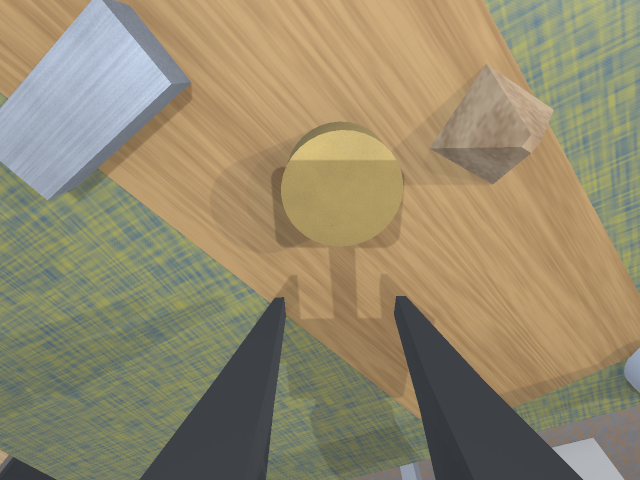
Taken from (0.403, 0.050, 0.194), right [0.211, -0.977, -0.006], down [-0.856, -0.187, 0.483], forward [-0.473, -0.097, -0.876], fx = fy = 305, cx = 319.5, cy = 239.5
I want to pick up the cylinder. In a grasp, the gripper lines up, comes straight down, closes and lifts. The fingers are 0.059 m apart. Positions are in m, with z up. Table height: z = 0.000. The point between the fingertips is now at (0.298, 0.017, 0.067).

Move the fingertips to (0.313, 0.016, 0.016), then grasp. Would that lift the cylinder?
No.

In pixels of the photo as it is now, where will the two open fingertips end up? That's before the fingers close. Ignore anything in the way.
(298, 235) and (388, 234)

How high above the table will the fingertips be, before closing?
0.016 m
